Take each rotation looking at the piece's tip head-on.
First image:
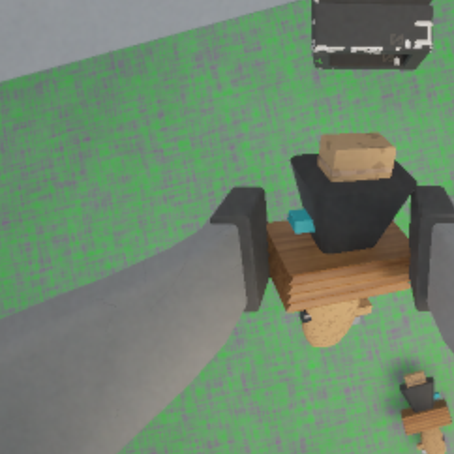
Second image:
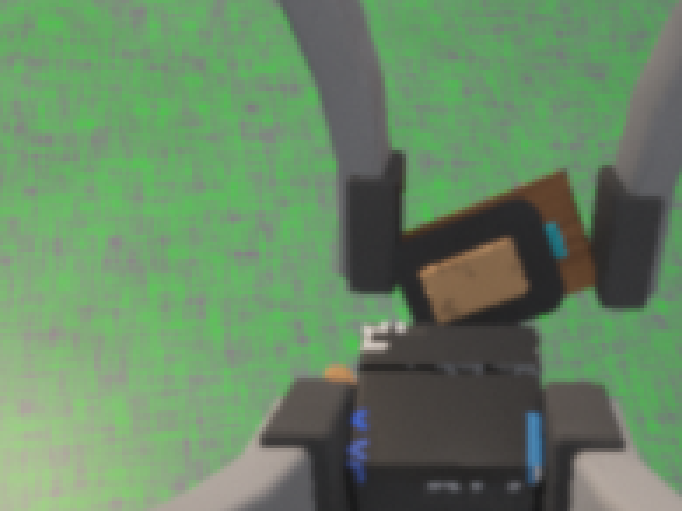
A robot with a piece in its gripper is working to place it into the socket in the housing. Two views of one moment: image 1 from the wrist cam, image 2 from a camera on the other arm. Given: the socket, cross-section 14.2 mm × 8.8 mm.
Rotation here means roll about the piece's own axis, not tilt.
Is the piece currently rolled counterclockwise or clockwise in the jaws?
counterclockwise
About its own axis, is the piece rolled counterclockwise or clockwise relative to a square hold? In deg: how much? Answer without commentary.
counterclockwise, 25°
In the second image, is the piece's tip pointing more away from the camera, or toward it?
toward
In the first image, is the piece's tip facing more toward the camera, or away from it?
toward
